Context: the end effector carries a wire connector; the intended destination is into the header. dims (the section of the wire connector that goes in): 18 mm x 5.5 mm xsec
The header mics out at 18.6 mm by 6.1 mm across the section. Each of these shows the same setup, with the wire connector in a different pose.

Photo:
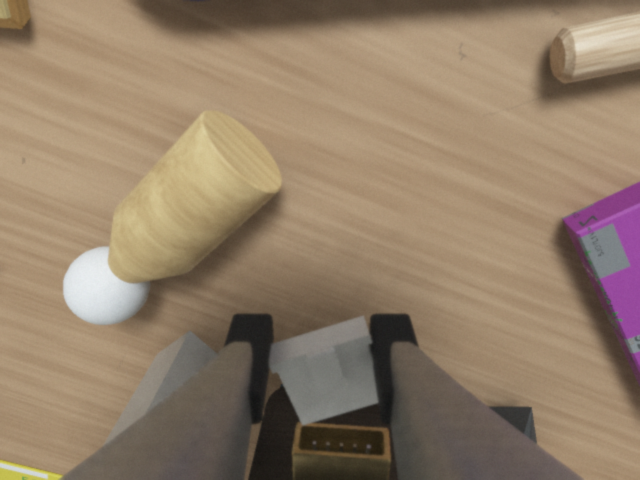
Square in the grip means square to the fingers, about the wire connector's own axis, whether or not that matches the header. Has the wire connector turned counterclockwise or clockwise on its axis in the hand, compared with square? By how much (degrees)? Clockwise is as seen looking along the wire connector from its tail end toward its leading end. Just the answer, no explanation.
Counterclockwise, 5°
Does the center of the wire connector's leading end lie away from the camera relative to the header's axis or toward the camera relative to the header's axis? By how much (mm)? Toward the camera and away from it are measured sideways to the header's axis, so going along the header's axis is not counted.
Away, 0.1 mm
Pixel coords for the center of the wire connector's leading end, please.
(342, 403)
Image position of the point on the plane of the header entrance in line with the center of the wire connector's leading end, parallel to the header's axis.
(341, 439)
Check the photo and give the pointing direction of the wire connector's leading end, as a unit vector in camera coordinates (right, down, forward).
[0.29, 0.86, 0.42]
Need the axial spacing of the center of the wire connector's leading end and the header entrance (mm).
11.3 mm

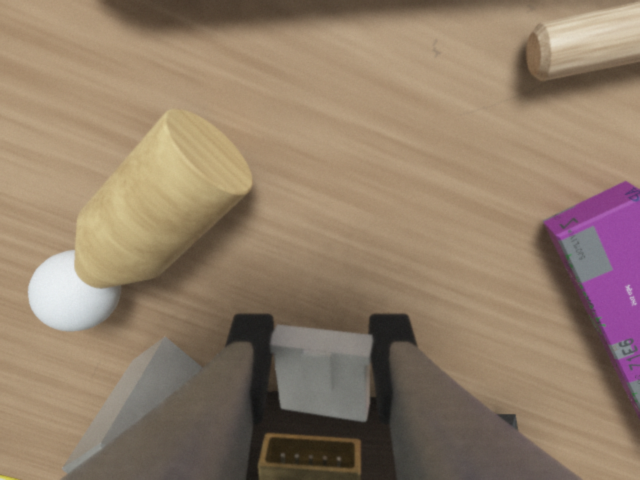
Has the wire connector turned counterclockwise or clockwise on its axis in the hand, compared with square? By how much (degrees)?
Clockwise, 13°
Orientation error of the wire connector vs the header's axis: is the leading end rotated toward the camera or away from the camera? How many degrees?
0°
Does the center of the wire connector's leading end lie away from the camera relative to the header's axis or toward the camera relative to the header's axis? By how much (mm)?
Away, 3.9 mm
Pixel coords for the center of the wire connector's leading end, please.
(325, 405)
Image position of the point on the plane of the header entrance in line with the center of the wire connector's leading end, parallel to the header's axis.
(325, 436)
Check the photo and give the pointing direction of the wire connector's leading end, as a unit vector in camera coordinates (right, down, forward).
[0.05, 0.89, 0.45]
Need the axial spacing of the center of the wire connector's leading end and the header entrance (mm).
9.4 mm

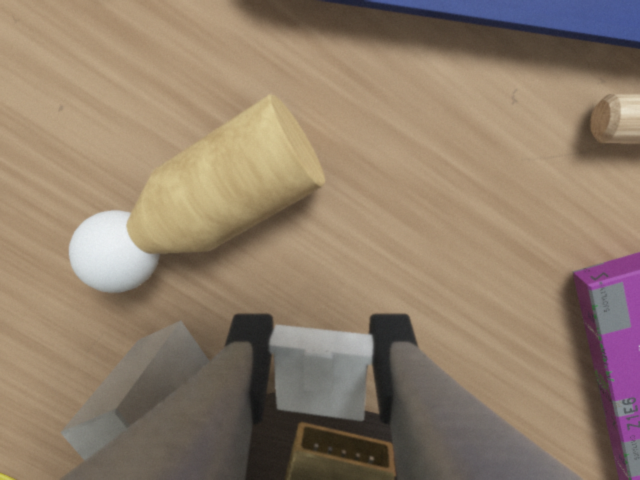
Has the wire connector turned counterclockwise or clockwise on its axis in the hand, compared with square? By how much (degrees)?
Clockwise, 9°
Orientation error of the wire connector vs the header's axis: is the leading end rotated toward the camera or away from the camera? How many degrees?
Away, 9°
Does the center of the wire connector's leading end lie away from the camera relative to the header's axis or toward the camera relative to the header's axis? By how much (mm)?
Away, 1.2 mm
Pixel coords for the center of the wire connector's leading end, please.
(321, 405)
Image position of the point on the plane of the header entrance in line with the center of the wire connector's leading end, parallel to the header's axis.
(314, 430)
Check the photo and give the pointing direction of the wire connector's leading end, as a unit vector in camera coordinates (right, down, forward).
[0.00, 0.89, 0.45]
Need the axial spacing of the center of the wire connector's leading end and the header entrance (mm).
7.0 mm

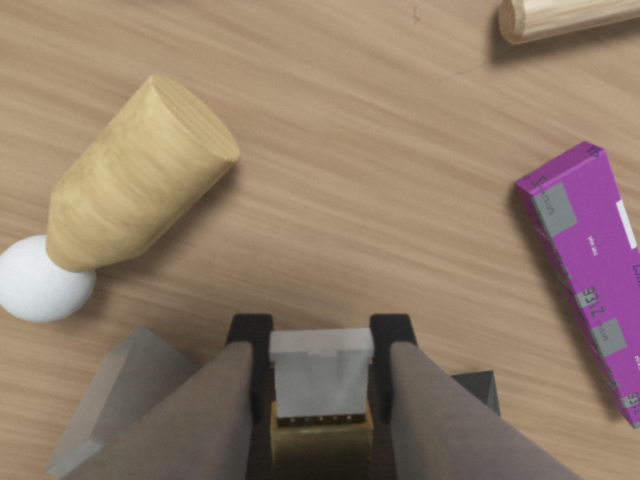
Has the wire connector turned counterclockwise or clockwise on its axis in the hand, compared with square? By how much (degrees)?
Counterclockwise, 4°
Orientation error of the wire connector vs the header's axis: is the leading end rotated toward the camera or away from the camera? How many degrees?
0°
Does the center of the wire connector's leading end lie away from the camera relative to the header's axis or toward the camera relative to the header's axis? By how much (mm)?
Away, 0.1 mm
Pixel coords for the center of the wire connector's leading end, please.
(320, 405)
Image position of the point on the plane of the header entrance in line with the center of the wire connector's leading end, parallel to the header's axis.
(320, 413)
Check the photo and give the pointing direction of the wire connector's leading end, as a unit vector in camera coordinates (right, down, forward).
[-0.01, 0.89, 0.45]
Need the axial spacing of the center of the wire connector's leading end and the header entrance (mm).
2.2 mm

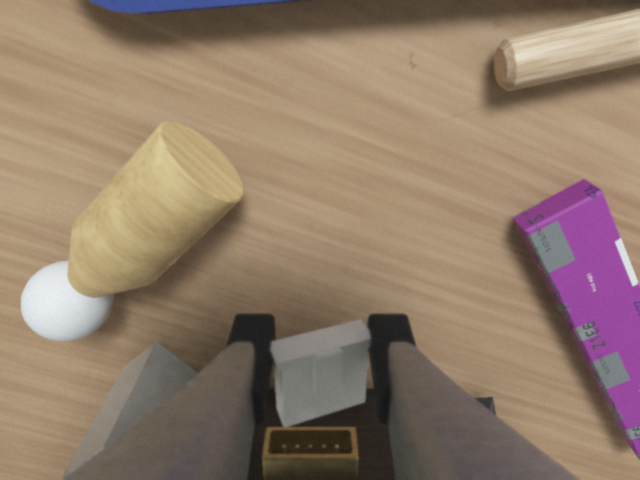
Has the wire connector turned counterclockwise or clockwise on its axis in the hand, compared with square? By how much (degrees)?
Counterclockwise, 21°
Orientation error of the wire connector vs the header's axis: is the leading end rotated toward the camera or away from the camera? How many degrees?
0°
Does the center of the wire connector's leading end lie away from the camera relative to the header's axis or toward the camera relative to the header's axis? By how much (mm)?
Toward, 1.1 mm
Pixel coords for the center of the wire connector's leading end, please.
(321, 405)
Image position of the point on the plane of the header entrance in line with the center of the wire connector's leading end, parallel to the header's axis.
(321, 446)
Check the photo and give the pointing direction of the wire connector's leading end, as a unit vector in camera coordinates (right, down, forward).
[0.00, 0.89, 0.46]
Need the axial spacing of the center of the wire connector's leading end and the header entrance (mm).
12.8 mm

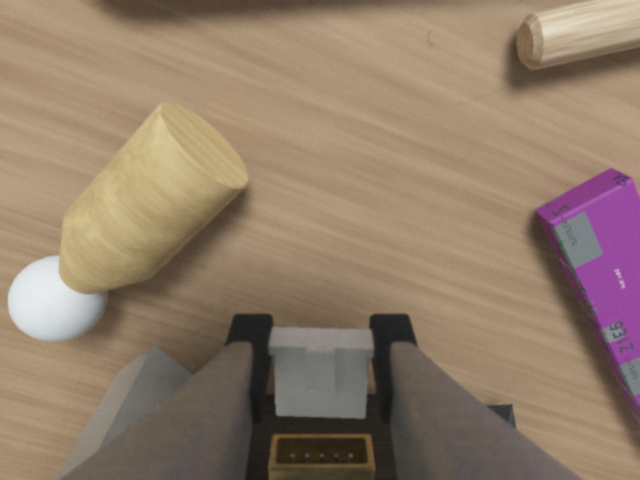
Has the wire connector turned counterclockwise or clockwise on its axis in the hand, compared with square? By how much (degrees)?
Clockwise, 2°
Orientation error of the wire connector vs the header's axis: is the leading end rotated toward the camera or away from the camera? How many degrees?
Toward, 3°
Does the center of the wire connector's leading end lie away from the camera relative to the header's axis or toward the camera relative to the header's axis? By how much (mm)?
Away, 4.4 mm
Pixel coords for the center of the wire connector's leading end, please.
(321, 407)
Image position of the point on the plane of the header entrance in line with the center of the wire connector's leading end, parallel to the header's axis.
(321, 432)
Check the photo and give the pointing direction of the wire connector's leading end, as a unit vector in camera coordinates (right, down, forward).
[0.00, 0.92, 0.39]
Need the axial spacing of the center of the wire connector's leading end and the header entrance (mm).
7.1 mm

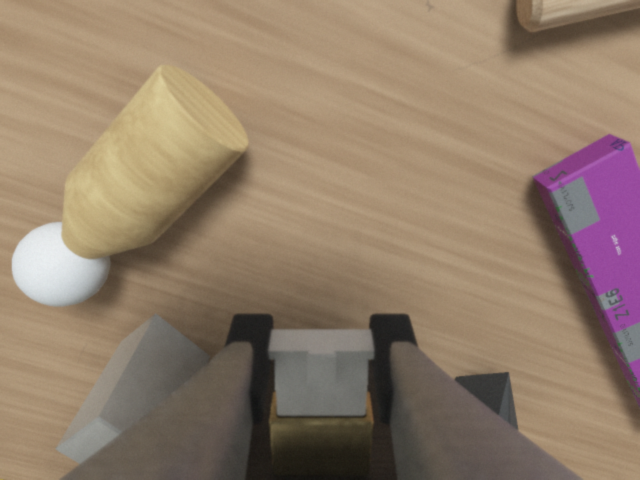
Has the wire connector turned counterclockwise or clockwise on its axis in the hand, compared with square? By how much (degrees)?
0°
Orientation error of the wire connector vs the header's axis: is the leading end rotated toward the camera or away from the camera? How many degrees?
0°
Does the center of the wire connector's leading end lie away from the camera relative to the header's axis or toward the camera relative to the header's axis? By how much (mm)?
0.0 mm
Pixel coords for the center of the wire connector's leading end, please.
(321, 405)
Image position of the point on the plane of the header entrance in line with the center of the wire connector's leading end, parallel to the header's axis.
(321, 405)
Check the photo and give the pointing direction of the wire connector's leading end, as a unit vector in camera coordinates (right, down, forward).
[0.00, 0.89, 0.45]
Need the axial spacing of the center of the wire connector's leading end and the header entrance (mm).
0.2 mm

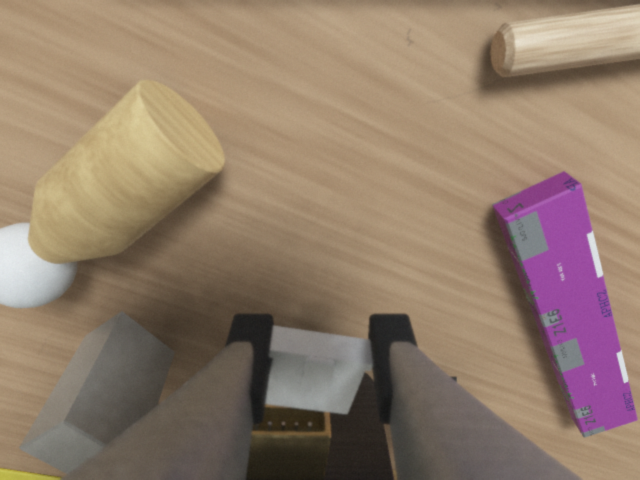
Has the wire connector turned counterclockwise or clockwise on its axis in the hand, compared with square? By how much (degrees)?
Clockwise, 1°
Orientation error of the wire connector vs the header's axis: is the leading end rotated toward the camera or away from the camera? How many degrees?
Away, 4°
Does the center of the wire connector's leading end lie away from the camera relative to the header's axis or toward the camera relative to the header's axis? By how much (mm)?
Toward, 0.4 mm
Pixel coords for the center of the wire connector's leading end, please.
(306, 398)
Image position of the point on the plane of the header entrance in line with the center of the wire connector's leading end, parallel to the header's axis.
(303, 422)
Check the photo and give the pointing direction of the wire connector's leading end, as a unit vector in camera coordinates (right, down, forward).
[-0.19, 0.80, 0.57]
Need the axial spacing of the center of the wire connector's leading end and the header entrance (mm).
8.1 mm
